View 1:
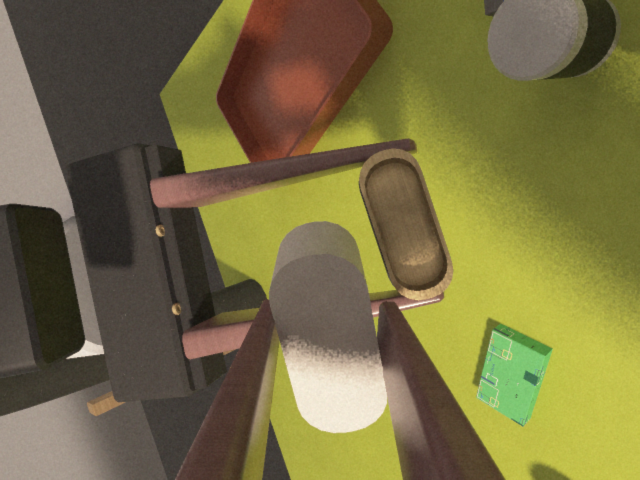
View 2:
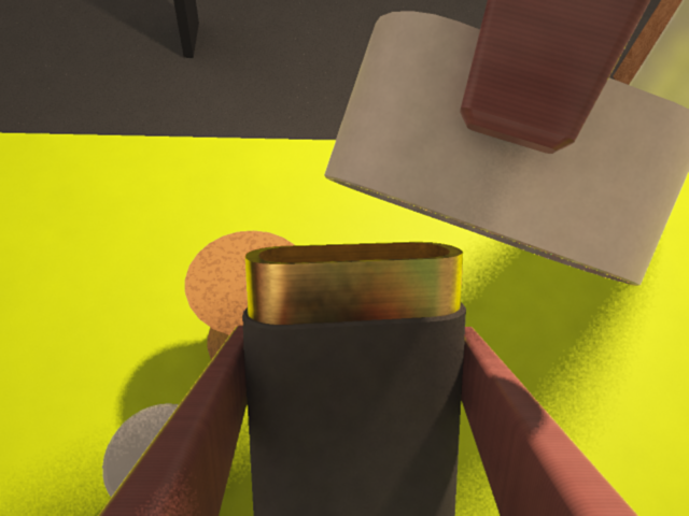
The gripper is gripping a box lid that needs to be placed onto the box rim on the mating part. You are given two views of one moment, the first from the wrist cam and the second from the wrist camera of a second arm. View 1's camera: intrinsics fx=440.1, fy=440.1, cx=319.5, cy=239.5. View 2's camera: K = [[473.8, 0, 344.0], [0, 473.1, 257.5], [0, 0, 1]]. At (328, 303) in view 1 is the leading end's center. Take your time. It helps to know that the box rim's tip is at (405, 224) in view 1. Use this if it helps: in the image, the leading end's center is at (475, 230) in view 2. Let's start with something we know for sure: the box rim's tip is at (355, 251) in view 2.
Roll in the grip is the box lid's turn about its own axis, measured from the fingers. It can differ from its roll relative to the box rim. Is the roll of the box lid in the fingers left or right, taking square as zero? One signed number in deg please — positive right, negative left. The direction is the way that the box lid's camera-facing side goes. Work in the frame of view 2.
13
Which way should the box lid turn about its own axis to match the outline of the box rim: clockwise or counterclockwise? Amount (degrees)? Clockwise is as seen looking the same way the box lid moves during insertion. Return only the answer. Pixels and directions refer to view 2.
9° counterclockwise
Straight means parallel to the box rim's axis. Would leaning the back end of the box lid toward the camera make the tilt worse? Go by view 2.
No
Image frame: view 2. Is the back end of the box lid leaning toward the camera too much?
No
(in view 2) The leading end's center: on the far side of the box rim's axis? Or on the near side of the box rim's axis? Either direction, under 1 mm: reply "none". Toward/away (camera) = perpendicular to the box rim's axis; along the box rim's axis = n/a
Near side
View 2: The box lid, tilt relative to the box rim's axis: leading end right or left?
Left
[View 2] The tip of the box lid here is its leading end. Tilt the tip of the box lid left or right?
Right
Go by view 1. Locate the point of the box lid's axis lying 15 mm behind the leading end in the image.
(329, 329)
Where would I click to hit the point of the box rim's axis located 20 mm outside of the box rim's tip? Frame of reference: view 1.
(407, 225)
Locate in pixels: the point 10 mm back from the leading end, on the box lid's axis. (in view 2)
(497, 173)
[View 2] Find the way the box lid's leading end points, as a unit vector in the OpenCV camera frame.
[-0.33, 0.94, 0.11]
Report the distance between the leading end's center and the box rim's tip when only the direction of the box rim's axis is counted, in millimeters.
9.3
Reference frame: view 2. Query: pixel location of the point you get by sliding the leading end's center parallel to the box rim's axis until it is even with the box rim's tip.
(472, 284)
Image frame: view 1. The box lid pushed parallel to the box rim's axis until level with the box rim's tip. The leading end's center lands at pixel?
(332, 298)
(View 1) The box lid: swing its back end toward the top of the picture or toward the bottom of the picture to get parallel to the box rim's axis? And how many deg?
18° up
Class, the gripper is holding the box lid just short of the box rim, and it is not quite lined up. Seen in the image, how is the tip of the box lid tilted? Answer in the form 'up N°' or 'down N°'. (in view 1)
up 18°
